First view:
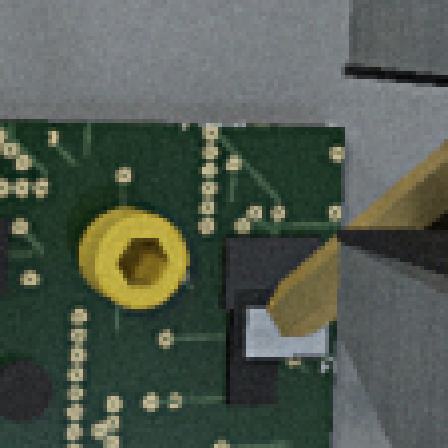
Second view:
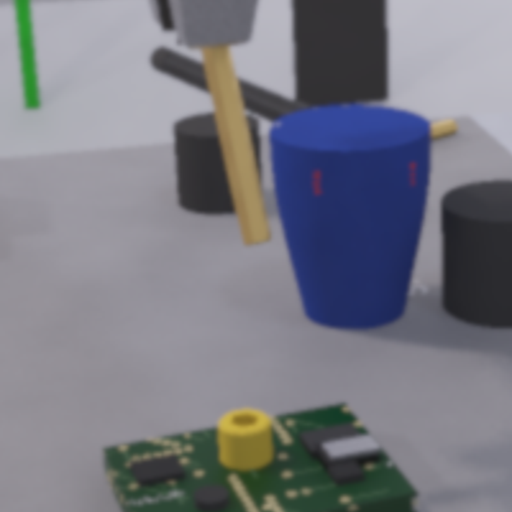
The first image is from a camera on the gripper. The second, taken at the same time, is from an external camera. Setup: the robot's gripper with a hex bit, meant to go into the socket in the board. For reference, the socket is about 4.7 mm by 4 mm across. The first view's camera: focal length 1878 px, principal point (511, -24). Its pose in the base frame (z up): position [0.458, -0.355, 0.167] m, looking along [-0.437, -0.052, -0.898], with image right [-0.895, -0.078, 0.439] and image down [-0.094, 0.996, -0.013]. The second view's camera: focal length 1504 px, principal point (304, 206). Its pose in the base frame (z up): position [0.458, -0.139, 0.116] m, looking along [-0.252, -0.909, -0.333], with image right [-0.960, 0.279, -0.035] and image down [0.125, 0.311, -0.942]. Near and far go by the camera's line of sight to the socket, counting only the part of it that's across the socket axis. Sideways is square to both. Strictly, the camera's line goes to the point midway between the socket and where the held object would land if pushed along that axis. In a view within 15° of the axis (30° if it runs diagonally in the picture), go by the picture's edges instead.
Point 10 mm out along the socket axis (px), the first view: (176, 278)
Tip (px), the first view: (294, 310)
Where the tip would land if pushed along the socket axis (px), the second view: (266, 416)
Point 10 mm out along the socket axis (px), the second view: (241, 360)
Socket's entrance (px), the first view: (143, 262)
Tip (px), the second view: (258, 243)

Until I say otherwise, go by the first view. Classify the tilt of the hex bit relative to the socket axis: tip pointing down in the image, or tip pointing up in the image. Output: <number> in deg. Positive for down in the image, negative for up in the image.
16.4
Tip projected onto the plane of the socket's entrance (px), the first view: (183, 262)

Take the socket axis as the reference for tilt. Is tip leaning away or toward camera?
away

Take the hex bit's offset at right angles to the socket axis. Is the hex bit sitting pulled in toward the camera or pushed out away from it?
Pushed out away from the camera, 3.2 mm.

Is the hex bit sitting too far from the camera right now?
Yes
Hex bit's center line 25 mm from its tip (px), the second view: (221, 75)
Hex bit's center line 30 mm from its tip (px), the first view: (427, 205)

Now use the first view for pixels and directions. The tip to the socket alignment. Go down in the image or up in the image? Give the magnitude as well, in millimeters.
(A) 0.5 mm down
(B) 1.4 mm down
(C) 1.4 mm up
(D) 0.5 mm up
B

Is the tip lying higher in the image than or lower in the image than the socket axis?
Higher
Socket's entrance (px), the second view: (244, 420)
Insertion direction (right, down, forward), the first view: [-0.44, 0.01, 0.90]
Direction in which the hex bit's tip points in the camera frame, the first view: [-0.36, 0.36, 0.86]

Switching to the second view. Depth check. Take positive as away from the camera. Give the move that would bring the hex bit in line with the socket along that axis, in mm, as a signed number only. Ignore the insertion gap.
-0.9
